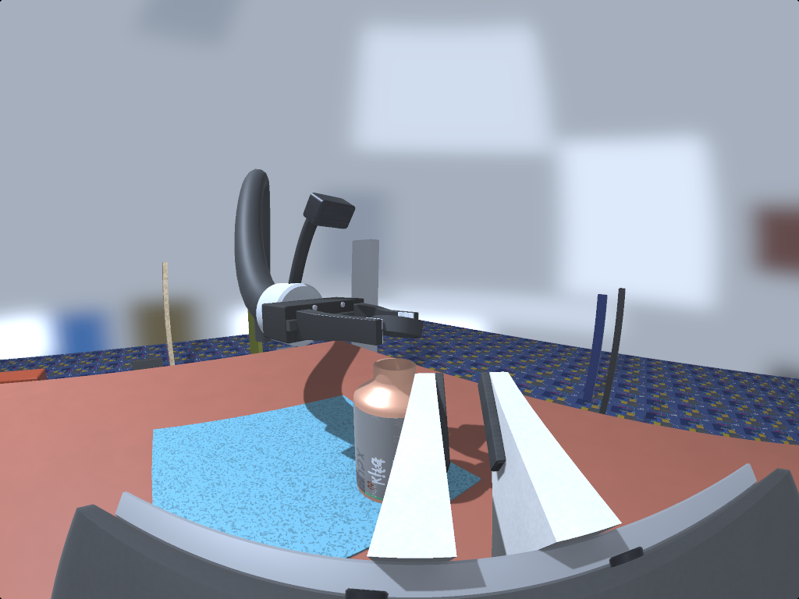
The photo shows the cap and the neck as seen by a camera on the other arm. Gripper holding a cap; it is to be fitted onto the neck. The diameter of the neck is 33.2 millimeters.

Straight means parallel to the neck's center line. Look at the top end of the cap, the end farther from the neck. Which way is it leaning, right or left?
Right

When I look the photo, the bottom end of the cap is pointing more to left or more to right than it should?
left

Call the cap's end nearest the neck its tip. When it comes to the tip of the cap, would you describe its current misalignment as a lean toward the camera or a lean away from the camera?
Toward
